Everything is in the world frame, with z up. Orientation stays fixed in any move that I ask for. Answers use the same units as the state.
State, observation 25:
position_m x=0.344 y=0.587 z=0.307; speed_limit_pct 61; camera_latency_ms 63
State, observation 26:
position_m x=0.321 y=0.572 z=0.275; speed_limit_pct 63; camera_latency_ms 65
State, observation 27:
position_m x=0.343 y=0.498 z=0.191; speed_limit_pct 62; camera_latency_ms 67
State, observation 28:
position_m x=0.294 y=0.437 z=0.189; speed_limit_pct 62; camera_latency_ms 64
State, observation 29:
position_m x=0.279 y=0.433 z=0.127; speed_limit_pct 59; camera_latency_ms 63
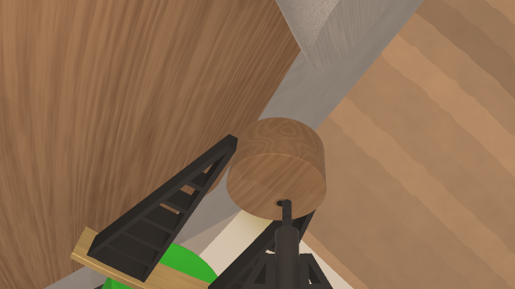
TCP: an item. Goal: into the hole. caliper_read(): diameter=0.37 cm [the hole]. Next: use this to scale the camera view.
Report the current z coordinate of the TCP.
0.127
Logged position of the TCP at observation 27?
x=0.343 y=0.498 z=0.191
